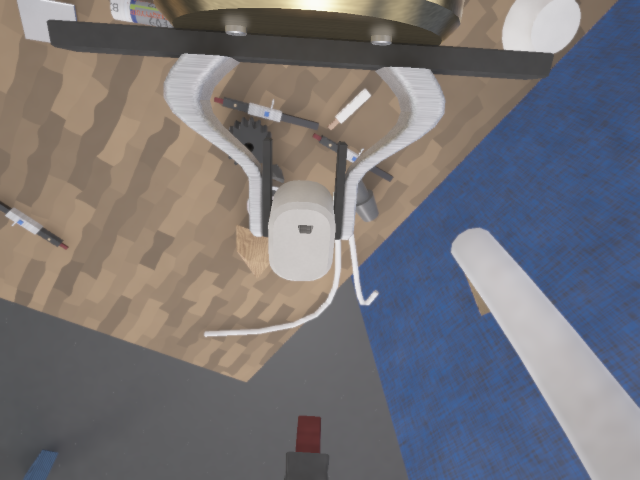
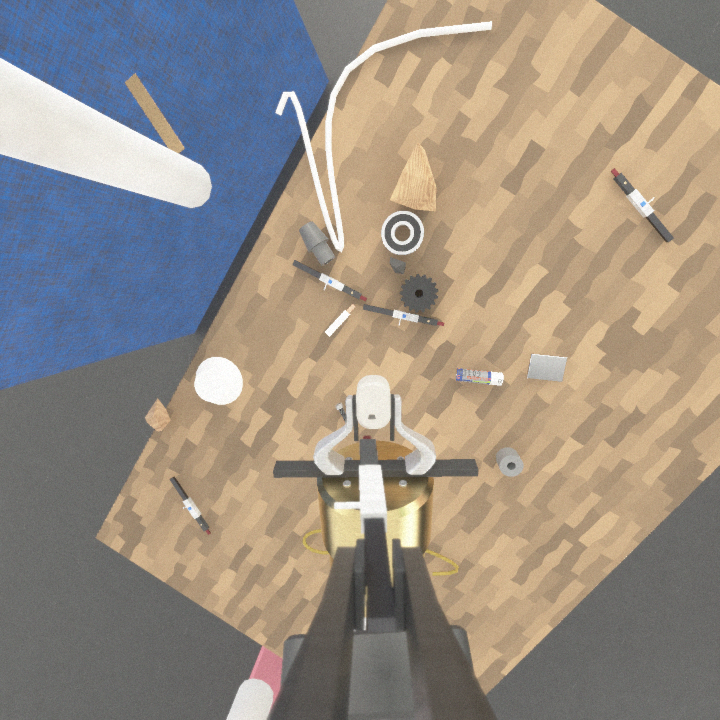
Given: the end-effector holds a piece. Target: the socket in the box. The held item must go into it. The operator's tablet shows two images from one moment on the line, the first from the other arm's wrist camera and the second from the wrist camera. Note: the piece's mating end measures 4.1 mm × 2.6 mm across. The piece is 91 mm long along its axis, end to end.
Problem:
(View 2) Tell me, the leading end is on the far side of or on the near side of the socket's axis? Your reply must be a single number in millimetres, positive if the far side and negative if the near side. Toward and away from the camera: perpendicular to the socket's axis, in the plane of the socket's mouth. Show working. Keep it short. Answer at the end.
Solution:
View 2: leading end at [367, 438], socket at [371, 416]
View 1: leading end at [309, 420], socket at [305, 229]
Let g be the gap along the axis, d the offset away from view 2's camera, and s the offset to the right in view 2
s ≈ -2.1 mm
In view 2 it looks 9.1 mm out along the axis: 0.36 g + 0.93 d + 0.01 s = 9.1
In view 1 it looks 34.0 mm out along the axis: 0.52 g - 0.85 d - 0.05 s = 34.0
Solving: g = 49.7 mm, d = -9.4 mm
=> -9.4
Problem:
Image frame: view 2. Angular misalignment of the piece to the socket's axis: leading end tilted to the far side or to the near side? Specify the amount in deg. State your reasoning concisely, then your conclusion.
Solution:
Leading end at [367, 438]
50 mm back along its center line: [372, 509]
If it were straight, that would be at [364, 503]
The difference has a component of 5.7 px to the far side
At about 2.85 px/mm, that's 5.7 / 2.85 = 2.0 mm
Its tail end leans asin(2.0 / 50) = 2° that way, so its leading end points to the near side
=> Near side, 2°
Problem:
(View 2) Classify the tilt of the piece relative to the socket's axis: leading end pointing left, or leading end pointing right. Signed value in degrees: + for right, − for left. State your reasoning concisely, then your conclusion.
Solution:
Leading end at [367, 438]
50 mm back along its center line: [372, 509]
If it were straight, that would be at [364, 503]
The difference has a component of 8.3 px right
At about 3.18 px/mm, that's 8.3 / 3.18 = 2.6 mm
Its tail end leans asin(2.6 / 50) = 3° that way, so its leading end points left
=> -3
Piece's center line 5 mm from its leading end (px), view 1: [307, 448]
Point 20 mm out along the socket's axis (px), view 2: [371, 431]
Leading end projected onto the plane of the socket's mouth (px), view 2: [368, 400]
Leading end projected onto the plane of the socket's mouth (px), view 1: [309, 257]
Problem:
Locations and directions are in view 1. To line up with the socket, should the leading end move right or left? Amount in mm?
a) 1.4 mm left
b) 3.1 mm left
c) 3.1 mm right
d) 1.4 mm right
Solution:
a
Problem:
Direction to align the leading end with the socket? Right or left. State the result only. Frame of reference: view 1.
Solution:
Left
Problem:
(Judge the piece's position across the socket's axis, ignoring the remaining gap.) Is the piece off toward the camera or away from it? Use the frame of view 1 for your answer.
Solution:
away
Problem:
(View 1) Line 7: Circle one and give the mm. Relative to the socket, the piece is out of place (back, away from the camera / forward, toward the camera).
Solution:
Back, away from the camera, 9.5 mm
